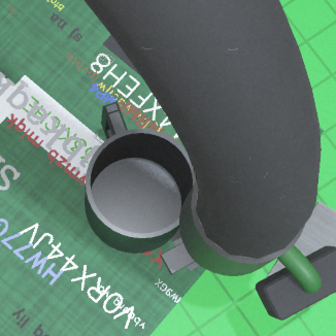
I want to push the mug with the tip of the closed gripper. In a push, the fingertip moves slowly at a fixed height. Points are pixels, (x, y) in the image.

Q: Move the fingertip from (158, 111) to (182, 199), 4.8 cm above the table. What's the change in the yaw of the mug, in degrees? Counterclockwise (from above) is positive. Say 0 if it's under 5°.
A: -47
